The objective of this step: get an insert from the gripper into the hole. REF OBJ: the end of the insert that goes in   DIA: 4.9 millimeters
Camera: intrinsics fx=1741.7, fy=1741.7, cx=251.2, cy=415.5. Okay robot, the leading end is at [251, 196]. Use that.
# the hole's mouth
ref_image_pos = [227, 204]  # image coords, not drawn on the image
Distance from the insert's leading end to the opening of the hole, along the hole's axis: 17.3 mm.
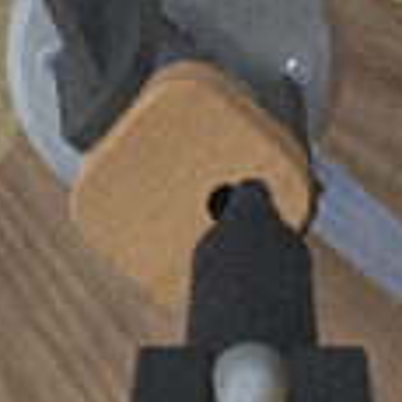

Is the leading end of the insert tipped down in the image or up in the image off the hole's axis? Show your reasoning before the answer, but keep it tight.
Leading end at [251, 196]
50 mm back along its center line: [251, 370]
If it were straight, that would be at [253, 320]
The difference has a component of 51.4 px down in the image
At about 10.02 px/mm, that's 51.4 / 10.02 = 5.1 mm
Its rear end leans asin(5.1 / 50) = 6° that way, so its leading end points up in the image
Answer: up
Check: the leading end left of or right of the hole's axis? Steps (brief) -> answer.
Leading end at [251, 196], hole at [227, 204]
Gap along the axis ≈ 17.3 mm
Pushed straight in, it lands at [251, 165]
Its miss has a component of 23.4 px right
Scale that way ≈ 7.64 px/mm
Offset = 23.4 / 7.64 = 3.1 mm
Answer: right
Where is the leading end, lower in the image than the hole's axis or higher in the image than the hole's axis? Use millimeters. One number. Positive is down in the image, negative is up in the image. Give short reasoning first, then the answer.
Leading end at [251, 196], hole at [227, 204]
Gap along the axis ≈ 17.3 mm
Pushed straight in, it lands at [251, 165]
Its miss has a component of 39.4 px up in the image
Scale that way ≈ 7.51 px/mm
Offset = 39.4 / 7.51 = 5.2 mm
Answer: -5.2
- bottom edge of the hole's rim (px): [228, 225]
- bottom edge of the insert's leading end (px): [251, 215]
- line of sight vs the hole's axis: 14°
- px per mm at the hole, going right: 7.6
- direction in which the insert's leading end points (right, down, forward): [0.00, -0.45, 0.89]
